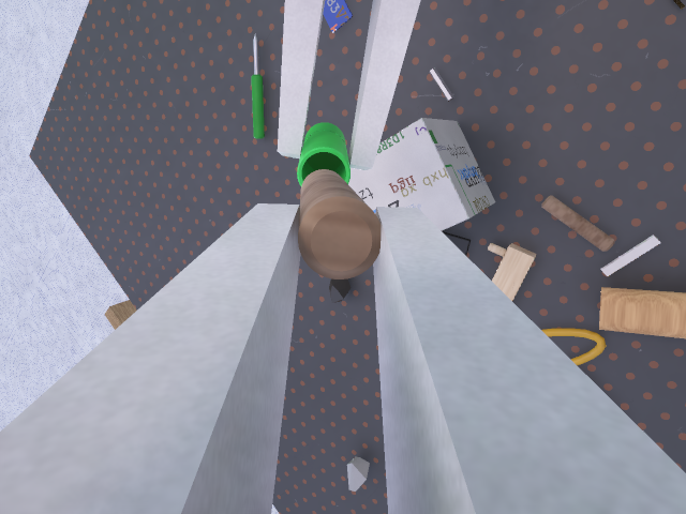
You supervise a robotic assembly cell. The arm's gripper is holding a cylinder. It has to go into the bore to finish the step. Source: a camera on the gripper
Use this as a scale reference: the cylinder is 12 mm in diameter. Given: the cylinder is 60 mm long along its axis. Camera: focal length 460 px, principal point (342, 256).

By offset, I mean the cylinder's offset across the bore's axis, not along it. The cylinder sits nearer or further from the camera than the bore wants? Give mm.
Further, 3.0 mm.
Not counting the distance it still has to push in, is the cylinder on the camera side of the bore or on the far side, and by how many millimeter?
On the far side, 3.0 mm.
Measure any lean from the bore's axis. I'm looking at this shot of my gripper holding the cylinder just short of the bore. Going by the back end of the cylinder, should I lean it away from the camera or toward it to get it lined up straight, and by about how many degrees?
Away from the camera, 10°
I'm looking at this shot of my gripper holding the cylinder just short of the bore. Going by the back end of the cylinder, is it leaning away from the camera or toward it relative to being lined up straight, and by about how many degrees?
Toward the camera, 10°
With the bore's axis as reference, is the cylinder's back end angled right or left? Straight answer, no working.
right
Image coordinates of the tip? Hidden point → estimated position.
(323, 191)
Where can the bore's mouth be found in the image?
(323, 174)
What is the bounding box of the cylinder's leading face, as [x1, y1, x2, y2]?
[307, 175, 339, 207]
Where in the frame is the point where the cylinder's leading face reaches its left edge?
(307, 191)
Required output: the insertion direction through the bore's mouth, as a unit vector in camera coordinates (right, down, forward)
[-0.03, -0.42, 0.91]
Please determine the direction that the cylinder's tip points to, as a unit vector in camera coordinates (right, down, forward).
[-0.08, -0.25, 0.96]
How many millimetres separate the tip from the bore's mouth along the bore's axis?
Can't tell exactly from nearly end-on: about 0 to 11 mm. A side view would help.
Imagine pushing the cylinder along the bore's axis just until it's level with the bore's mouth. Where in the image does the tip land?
(323, 184)
